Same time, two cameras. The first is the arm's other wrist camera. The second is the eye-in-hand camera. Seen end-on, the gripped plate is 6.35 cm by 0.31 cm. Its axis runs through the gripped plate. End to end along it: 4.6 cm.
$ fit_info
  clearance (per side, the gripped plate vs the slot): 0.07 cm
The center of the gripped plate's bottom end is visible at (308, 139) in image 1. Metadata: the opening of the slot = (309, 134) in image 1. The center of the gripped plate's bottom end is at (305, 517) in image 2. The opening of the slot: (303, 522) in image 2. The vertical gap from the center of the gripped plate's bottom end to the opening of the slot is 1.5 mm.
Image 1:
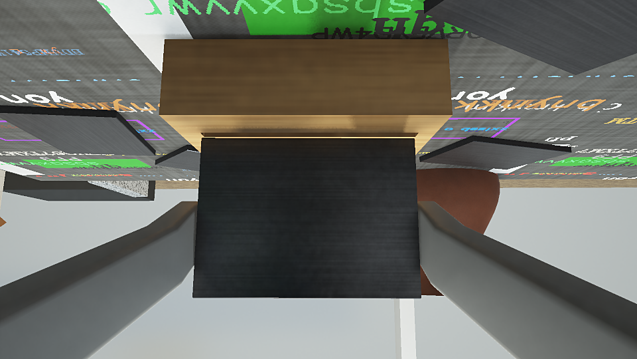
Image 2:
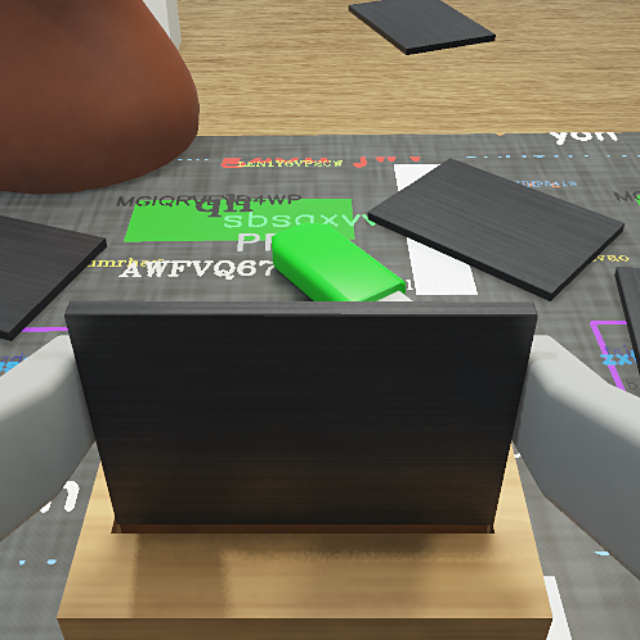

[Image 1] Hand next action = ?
It's lined up and straight, so push it straight in.
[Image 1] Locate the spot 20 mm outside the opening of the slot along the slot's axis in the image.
(309, 200)
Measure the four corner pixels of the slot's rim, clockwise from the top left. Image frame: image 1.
(200, 132), (418, 132), (415, 136), (204, 136)
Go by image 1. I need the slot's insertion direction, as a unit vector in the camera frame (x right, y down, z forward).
[0.00, -0.98, 0.19]
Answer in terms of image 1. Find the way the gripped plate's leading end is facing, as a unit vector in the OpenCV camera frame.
[0.00, -0.98, 0.19]
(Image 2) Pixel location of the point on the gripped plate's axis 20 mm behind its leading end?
(303, 438)
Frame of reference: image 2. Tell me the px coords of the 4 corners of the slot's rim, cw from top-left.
(116, 511), (490, 511), (494, 533), (110, 533)
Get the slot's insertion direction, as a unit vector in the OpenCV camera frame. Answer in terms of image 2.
[0.00, 0.79, 0.61]
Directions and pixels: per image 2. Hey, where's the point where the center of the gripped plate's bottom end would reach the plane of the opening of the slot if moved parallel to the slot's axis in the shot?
(305, 523)
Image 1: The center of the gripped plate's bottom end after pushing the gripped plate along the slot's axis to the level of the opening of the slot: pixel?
(308, 134)
